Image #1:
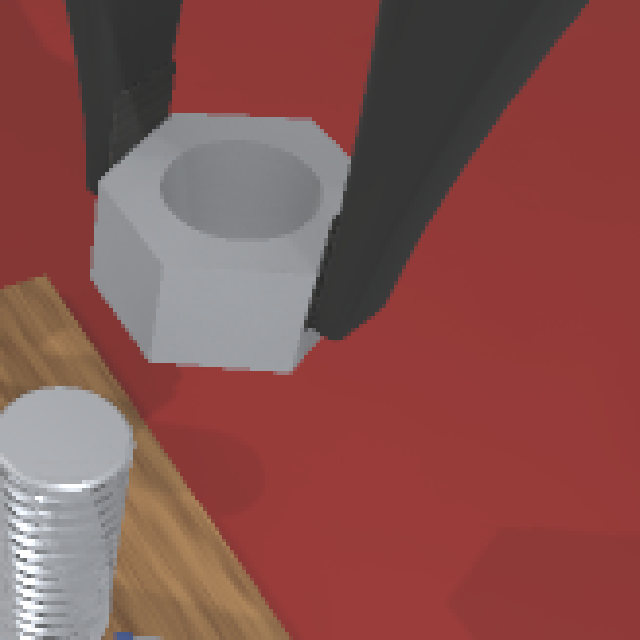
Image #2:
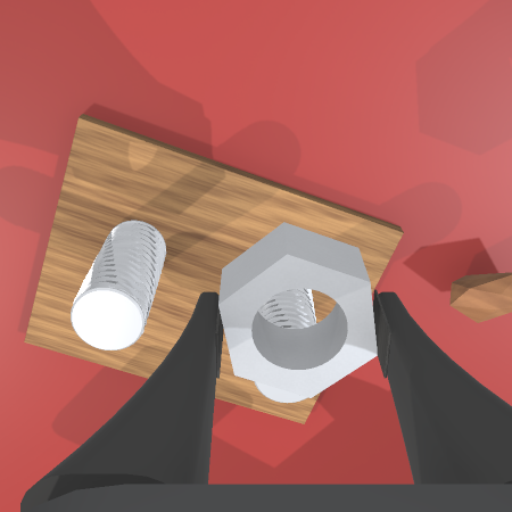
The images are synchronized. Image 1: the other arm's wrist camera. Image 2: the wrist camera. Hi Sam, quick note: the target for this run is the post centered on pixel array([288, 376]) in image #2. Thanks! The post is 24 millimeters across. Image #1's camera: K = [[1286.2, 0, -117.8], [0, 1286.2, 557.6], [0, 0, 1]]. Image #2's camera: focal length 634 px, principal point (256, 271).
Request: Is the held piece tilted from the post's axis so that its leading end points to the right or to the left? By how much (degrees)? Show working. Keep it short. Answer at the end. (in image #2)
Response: Leading end at (295, 292)
20 mm back along its center line: (299, 329)
If it were straight, that would be at (299, 329)
The difference has a component of 0.0 px to the left
At about 3.87 px/mm, that's 0.0 / 3.87 = 0.0 mm
Its rear end leans asin(0.0 / 20) = 0° that way
Final answer: 0°
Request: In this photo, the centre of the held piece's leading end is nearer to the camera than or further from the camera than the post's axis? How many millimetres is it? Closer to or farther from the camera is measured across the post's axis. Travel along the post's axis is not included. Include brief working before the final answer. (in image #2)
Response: Image #2: leading end at (295, 292), post at (288, 376)
Image #1: leading end at (221, 288), post at (62, 434)
Let g be the gap along the axis, d the offset away from image #2's camera, and s the offset to the right in image #2
s ≈ 4.4 mm
In image #2 it looks -23.6 mm out along the axis: 0.6 g + 0.8 d - 0.01 s = -23.6
In image #1 it looks 26.3 mm out along the axis: 0.67 g - 0.6 d - 0.44 s = 26.3
Solving: g = 9.4 mm, d = -36.5 mm
Final answer: 36.5 mm nearer
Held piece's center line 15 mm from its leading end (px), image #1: (235, 216)
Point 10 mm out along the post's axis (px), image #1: (65, 392)
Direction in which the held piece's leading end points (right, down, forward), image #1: [0.06, 0.60, 0.80]
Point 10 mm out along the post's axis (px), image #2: (289, 395)
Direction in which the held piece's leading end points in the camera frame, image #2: [0.00, -0.46, 0.89]
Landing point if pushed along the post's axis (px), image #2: (293, 276)
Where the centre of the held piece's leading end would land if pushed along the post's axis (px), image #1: (213, 329)
